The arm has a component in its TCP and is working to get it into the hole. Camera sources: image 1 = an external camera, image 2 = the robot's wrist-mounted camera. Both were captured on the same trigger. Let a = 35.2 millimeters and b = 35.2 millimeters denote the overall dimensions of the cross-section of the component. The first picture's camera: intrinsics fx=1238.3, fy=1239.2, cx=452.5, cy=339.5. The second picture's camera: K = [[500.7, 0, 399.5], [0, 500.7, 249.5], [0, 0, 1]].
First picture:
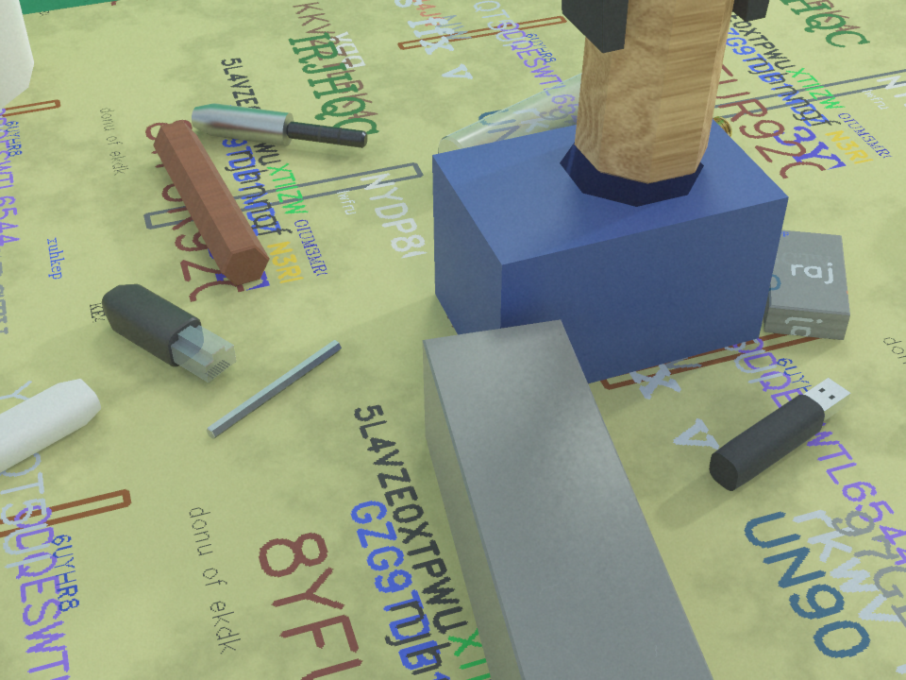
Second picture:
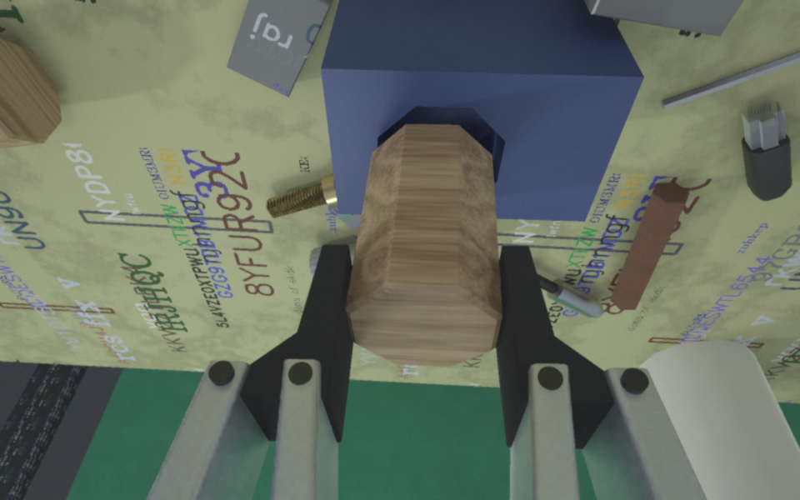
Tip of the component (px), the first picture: [640, 149]
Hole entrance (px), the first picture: [631, 164]
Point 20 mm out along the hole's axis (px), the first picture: [638, 104]
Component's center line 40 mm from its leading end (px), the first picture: [658, 19]
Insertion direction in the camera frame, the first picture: [0.01, 0.74, 0.67]
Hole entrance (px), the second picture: [439, 160]
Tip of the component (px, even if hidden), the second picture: [431, 170]
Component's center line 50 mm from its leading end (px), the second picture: [424, 306]
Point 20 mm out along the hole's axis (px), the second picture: [440, 205]
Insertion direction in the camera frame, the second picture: [0.04, -0.76, 0.65]
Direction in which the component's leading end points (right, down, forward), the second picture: [0.08, -0.76, 0.64]
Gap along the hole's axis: 4.4 mm
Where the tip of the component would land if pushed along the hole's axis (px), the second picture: [431, 160]
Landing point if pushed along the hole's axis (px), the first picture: [638, 162]

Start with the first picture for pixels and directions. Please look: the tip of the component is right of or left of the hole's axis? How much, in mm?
Right, 2.0 mm

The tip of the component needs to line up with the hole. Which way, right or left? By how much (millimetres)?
Left, 2.0 mm

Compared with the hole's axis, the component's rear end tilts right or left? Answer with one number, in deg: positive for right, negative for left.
2

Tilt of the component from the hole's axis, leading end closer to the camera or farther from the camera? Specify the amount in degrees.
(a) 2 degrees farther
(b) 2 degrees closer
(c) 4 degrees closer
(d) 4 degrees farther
b

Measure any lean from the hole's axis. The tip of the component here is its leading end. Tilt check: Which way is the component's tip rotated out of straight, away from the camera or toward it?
The tip is rotated 2° toward the camera.

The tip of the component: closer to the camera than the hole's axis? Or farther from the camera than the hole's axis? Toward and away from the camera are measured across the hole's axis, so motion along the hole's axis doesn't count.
Farther

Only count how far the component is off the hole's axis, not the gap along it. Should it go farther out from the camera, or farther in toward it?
Farther in toward the camera, 1.5 mm.

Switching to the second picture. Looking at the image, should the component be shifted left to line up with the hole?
No
